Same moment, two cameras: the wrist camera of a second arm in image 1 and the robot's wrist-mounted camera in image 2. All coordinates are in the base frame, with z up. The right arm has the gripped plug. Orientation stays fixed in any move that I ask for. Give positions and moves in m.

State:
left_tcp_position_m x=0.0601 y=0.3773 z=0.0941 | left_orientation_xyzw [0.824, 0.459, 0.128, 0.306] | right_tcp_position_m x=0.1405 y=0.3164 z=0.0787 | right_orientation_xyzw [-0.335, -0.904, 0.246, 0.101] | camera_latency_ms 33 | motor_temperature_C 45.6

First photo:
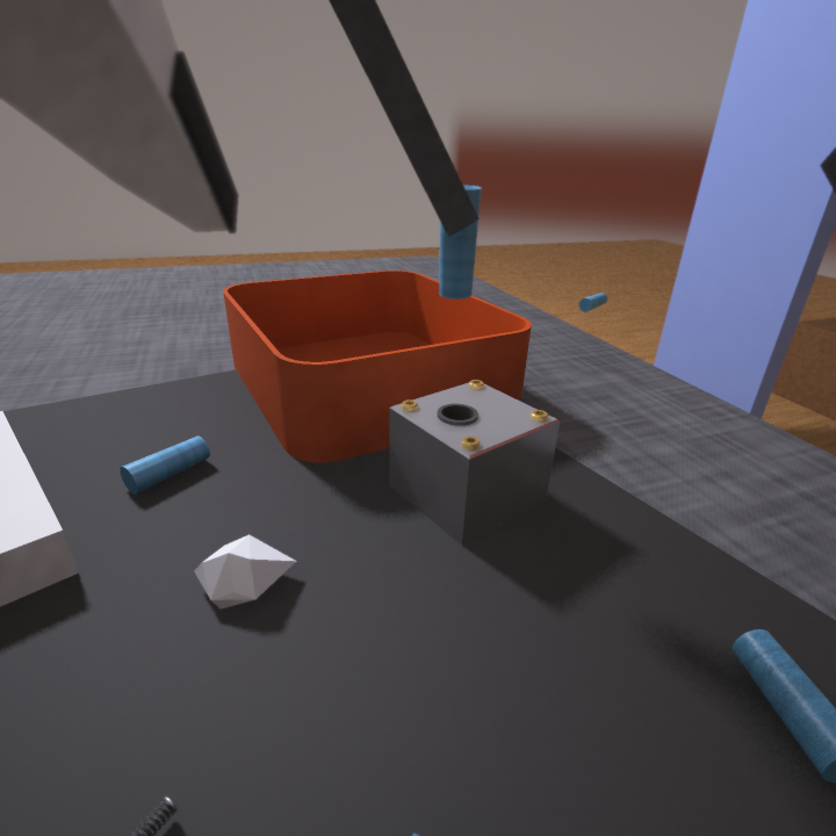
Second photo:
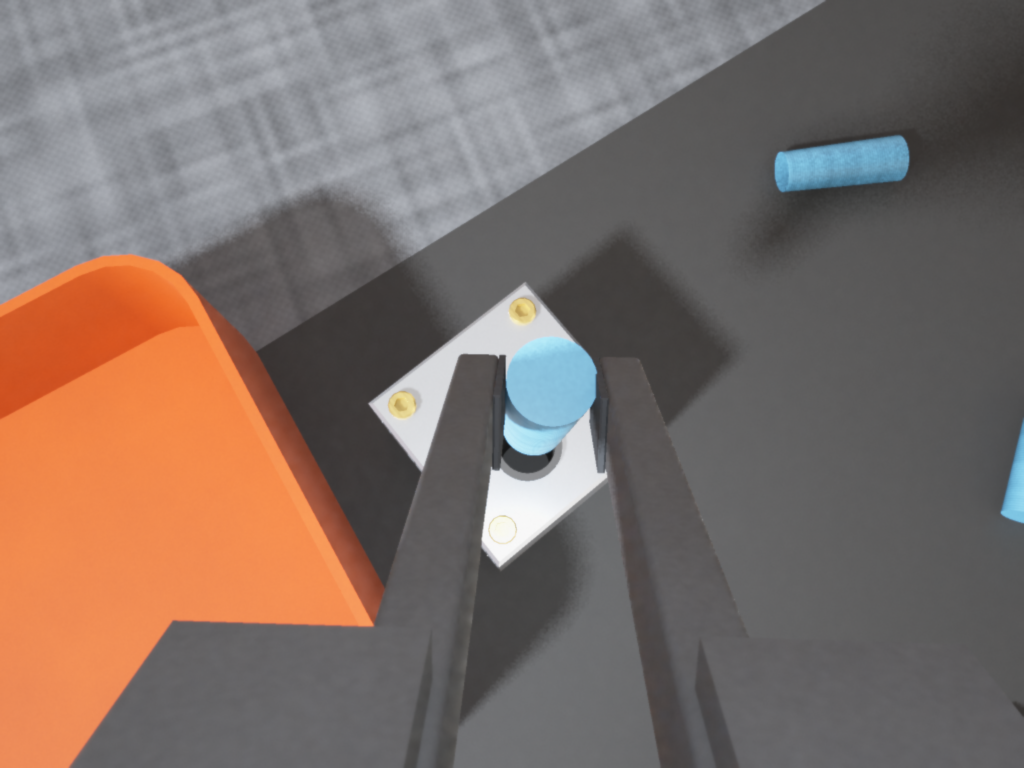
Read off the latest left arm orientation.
[0.824, 0.459, 0.128, 0.306]
